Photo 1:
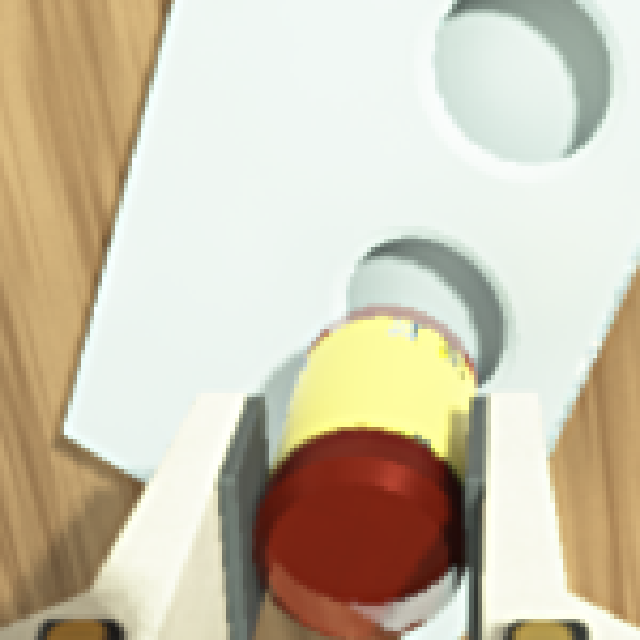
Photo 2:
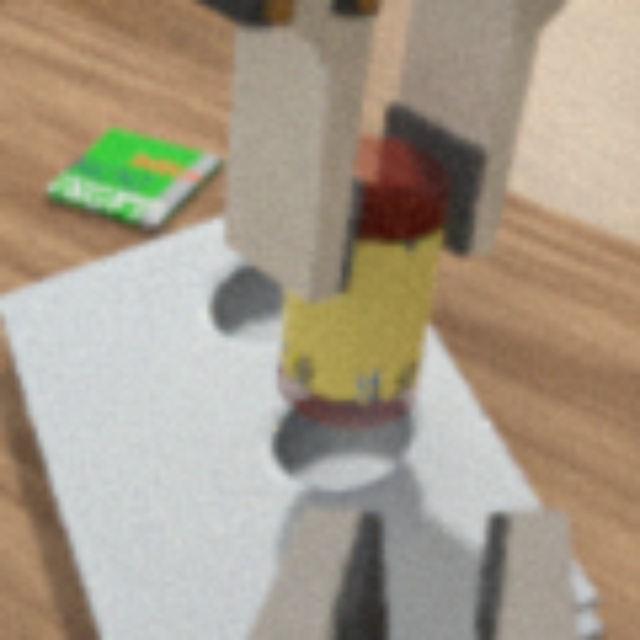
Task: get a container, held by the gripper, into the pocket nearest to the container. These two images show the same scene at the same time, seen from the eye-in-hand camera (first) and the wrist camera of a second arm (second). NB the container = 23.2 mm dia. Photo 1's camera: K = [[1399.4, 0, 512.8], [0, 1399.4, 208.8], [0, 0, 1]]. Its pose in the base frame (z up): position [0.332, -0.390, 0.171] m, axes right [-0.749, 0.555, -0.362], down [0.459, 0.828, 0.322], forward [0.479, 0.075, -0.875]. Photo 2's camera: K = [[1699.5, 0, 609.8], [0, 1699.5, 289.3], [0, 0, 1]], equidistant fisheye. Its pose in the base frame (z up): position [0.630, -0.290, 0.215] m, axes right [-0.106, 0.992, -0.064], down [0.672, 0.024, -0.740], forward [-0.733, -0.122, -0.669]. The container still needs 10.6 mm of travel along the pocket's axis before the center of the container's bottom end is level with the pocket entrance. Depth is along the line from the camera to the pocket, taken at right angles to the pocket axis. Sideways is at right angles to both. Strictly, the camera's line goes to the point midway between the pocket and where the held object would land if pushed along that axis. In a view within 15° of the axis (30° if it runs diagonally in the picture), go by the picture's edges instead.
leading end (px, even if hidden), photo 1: (389, 377)
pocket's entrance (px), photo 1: (421, 322)
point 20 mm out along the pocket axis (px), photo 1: (355, 384)
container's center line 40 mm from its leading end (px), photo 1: (359, 549)
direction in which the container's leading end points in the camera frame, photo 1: [0.00, -0.35, 0.94]
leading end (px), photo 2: (345, 397)
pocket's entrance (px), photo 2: (342, 431)
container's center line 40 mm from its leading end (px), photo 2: (375, 174)
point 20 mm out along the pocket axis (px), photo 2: (320, 347)
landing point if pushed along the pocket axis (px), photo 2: (356, 441)
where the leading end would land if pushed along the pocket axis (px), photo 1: (423, 345)

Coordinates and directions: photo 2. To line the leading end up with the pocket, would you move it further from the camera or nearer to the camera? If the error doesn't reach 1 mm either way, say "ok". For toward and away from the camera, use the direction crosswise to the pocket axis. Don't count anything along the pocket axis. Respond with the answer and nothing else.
further

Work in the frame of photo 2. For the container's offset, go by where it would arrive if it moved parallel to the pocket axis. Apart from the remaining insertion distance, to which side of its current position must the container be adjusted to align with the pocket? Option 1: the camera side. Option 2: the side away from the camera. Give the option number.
2

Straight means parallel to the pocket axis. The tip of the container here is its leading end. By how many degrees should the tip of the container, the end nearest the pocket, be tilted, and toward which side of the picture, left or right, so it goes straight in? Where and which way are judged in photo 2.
18° to the right

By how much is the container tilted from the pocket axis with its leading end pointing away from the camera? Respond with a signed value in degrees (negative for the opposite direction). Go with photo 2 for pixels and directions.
-11

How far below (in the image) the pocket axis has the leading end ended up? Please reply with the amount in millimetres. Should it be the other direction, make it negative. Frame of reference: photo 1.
2.5

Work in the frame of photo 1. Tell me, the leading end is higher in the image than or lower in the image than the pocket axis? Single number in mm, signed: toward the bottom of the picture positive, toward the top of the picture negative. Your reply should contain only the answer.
2.5

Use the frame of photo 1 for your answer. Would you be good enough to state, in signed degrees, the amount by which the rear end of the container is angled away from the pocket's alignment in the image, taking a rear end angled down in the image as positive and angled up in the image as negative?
+16°
